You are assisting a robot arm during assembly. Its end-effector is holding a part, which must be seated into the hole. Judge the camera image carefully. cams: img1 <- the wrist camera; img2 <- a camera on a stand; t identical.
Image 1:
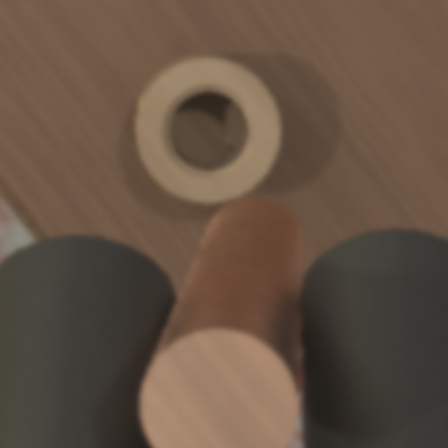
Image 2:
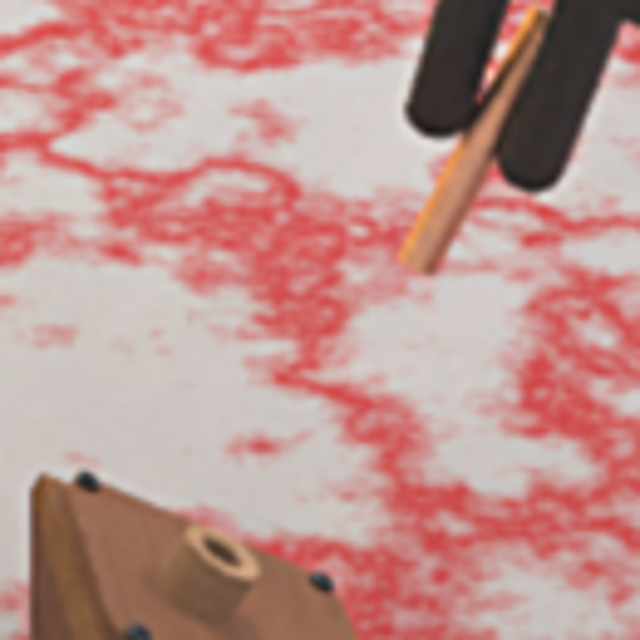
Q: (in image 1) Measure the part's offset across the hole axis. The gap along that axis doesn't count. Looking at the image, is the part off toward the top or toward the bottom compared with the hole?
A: It's off toward the bottom of the image.

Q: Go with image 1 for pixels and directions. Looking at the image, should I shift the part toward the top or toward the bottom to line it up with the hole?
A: Shift it toward the top of the image.

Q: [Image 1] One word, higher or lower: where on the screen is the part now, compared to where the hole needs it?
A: lower

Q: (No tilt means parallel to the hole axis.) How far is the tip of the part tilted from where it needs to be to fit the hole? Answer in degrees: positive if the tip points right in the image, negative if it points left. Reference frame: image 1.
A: +6°

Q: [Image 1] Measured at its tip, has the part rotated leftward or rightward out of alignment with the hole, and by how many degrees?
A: Rightward, 6°
